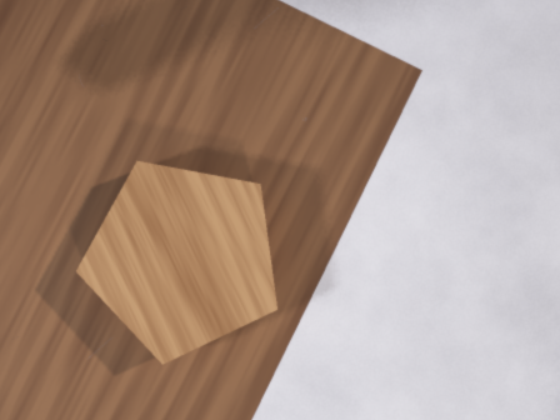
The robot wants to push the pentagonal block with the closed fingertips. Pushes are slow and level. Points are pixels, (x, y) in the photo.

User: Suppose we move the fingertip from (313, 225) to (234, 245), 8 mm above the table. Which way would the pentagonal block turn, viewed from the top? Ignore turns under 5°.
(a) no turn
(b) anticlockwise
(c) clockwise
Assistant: a
